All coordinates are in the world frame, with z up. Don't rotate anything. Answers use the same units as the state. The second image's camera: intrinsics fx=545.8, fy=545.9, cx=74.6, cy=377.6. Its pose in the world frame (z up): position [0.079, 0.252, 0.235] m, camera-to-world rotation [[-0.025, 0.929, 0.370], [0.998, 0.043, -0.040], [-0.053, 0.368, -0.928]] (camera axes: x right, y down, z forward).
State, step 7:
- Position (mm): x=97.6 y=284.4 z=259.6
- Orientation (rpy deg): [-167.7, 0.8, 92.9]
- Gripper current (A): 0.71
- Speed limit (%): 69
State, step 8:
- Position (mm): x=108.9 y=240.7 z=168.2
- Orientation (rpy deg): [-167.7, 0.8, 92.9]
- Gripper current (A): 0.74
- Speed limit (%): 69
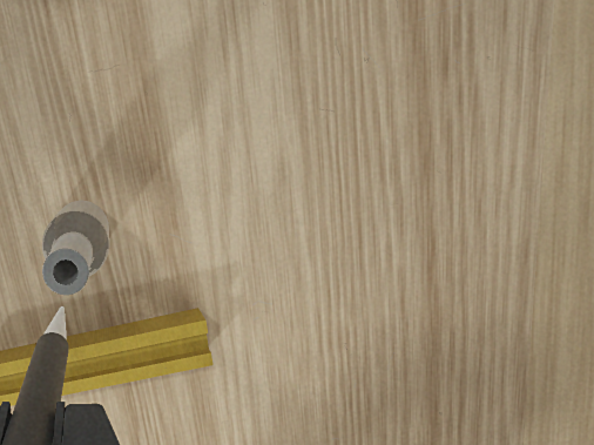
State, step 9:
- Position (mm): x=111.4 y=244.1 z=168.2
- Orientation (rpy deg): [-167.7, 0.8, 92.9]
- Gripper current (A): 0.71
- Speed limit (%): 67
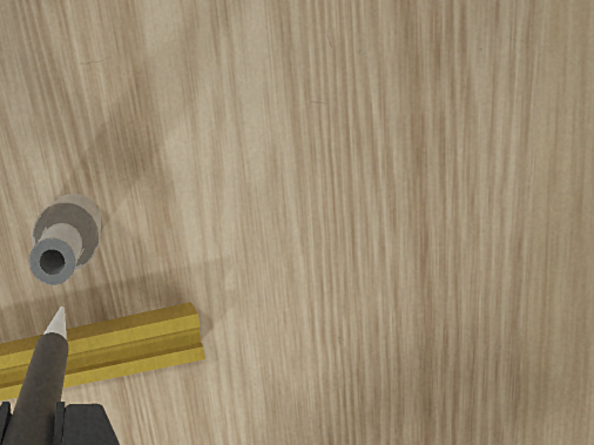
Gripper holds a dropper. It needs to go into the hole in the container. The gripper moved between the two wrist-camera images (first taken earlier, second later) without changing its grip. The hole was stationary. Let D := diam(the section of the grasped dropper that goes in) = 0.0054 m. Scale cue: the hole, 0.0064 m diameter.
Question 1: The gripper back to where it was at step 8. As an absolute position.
x=108.9 y=240.7 z=168.2
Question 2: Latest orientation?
[-167.7, 0.8, 92.9]
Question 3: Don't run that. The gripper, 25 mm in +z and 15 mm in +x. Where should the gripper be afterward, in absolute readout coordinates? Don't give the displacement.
x=126.4 y=244.1 z=193.2
